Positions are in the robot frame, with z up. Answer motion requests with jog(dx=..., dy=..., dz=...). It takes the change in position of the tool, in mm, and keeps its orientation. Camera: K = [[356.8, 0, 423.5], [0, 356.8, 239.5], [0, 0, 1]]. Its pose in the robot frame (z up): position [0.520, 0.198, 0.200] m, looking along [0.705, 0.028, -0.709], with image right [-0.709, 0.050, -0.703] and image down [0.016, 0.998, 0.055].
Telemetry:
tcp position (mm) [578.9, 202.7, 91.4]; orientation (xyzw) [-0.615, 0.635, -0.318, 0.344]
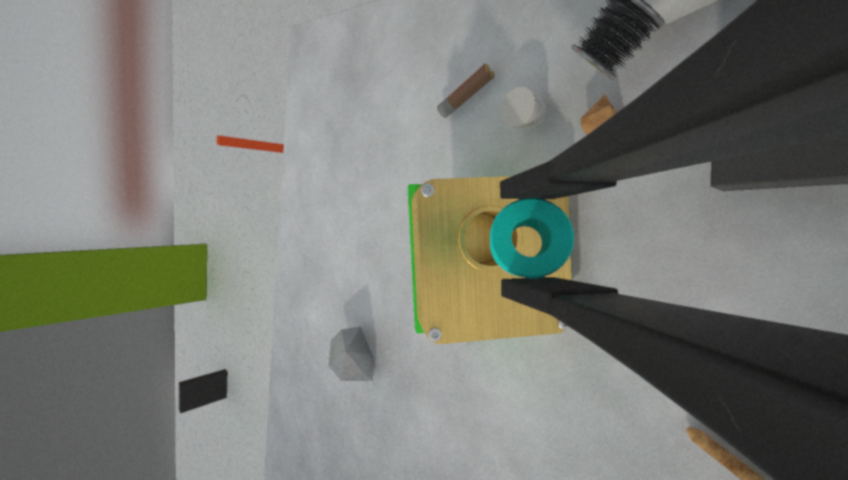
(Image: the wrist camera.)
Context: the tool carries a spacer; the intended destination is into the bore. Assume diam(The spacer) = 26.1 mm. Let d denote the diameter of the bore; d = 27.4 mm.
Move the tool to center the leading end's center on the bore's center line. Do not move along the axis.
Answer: jog(dx=-0.2, dy=-0.9, dz=-0.2)

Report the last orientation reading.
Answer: [-0.615, 0.635, -0.318, 0.344]
